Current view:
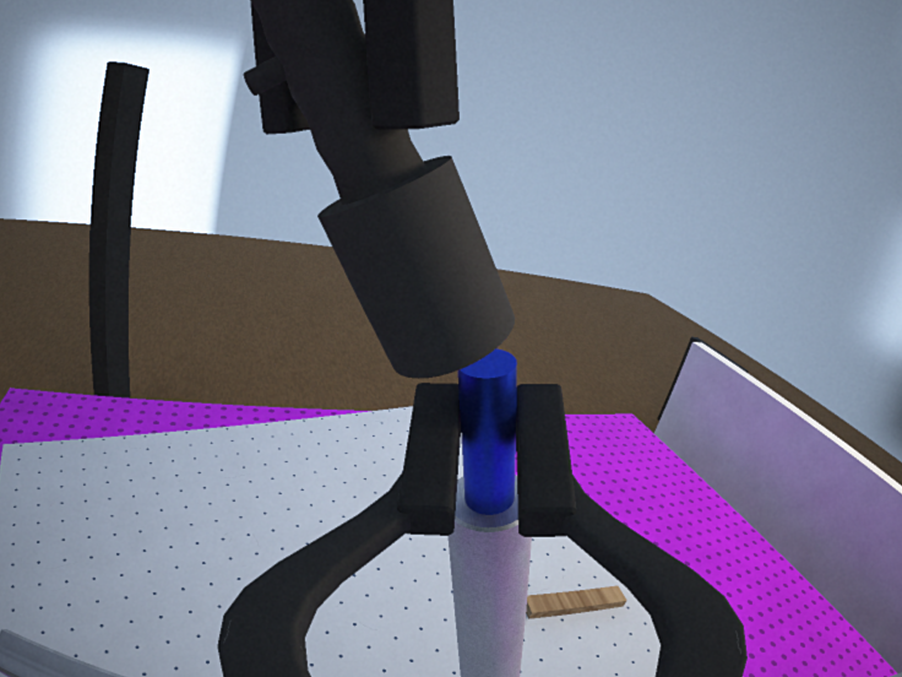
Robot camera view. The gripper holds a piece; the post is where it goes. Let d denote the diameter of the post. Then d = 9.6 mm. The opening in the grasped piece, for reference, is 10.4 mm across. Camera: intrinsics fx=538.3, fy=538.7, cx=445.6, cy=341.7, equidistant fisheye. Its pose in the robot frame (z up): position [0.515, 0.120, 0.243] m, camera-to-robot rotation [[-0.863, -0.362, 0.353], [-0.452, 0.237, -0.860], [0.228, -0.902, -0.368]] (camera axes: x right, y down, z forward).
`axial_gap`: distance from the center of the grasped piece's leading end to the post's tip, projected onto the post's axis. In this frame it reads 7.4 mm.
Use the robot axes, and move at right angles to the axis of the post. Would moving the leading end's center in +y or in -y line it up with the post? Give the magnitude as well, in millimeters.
-y, 7 mm
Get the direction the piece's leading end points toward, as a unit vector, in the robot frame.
[-0.48, -0.33, -0.81]
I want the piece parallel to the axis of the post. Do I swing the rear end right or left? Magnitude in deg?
right, 19 deg
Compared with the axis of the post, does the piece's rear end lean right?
no
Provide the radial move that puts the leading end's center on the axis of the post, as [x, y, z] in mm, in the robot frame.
[-1.6, -7.3, 2.0]
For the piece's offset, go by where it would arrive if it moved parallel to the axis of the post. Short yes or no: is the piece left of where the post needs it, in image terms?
Yes
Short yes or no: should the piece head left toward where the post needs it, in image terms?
No
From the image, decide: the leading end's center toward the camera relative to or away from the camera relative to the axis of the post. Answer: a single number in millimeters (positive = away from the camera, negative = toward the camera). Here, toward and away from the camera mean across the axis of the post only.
-6
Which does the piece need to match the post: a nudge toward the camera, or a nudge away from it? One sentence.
It needs a nudge away from the camera.
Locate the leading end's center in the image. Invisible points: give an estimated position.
[453, 340]
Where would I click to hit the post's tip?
[487, 362]
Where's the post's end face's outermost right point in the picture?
[516, 361]
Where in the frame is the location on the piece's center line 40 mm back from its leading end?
[335, 77]
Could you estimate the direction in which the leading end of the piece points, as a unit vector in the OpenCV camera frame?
[0.37, 0.83, 0.41]
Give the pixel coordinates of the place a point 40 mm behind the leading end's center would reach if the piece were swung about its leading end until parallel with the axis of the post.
[435, 52]
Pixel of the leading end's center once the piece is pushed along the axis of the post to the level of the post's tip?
[455, 383]
